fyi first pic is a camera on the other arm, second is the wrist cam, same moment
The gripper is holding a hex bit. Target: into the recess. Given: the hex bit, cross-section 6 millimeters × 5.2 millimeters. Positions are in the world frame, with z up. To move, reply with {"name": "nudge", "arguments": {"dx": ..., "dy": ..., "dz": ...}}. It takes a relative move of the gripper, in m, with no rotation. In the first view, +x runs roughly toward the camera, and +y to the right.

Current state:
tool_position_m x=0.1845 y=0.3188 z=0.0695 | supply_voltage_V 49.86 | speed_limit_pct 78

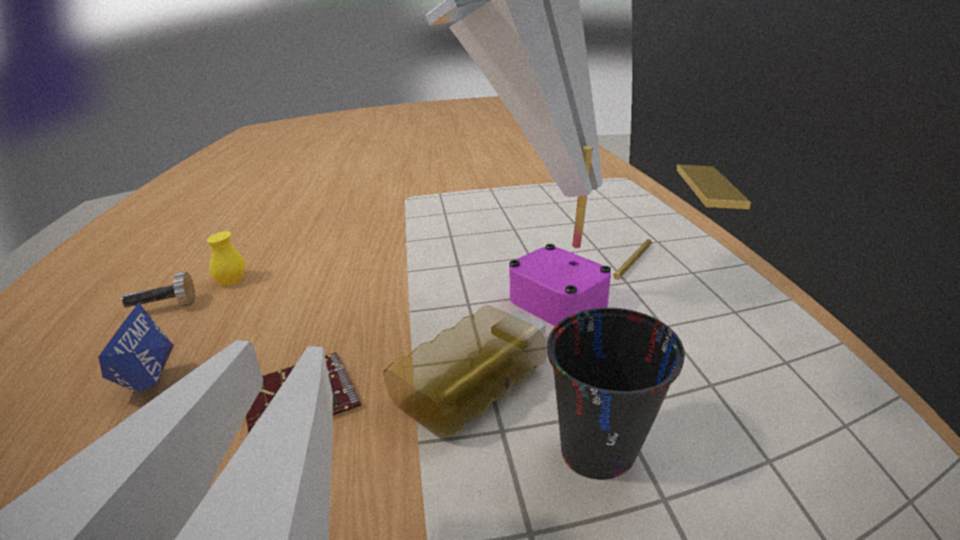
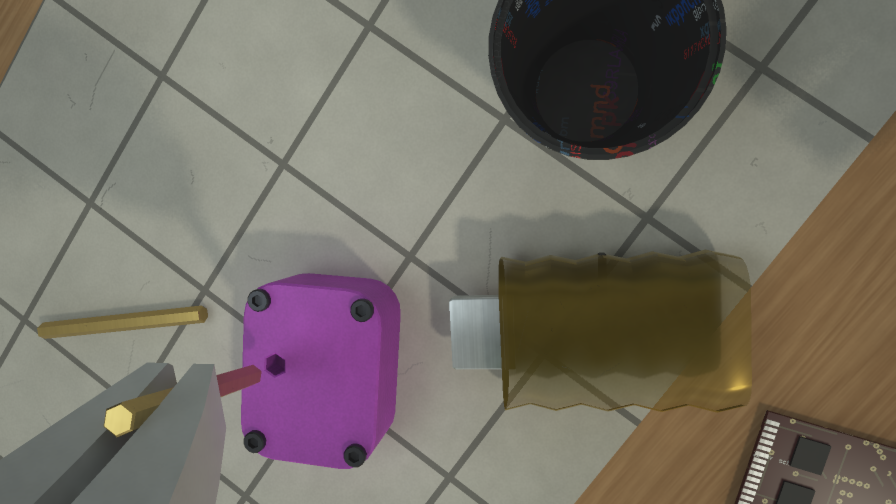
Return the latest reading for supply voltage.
49.86 V

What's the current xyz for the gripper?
x=0.1845 y=0.3188 z=0.0695
